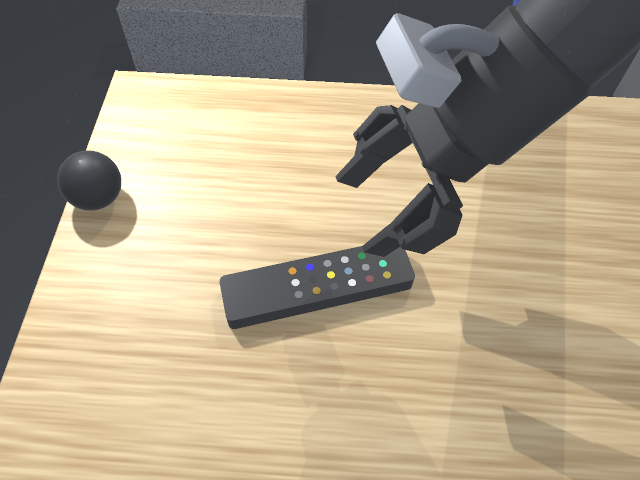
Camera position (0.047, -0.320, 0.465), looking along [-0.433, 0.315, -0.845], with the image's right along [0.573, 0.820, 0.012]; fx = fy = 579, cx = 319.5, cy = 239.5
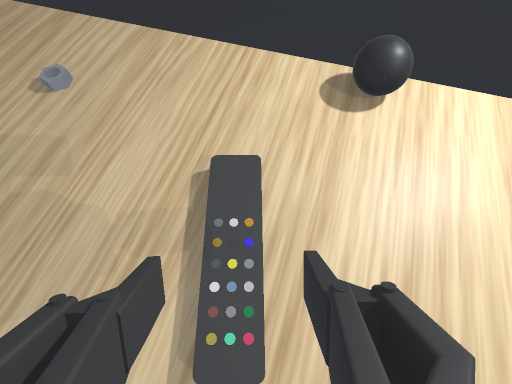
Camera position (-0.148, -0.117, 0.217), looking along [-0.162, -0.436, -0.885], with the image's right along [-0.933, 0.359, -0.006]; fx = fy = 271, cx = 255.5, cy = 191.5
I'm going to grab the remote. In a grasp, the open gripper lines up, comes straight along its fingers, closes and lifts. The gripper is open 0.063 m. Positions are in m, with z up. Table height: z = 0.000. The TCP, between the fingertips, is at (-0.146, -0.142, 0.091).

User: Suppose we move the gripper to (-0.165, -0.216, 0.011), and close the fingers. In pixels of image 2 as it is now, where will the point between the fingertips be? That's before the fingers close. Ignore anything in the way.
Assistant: (234, 202)

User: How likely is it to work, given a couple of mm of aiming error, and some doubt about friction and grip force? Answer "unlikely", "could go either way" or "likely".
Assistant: likely
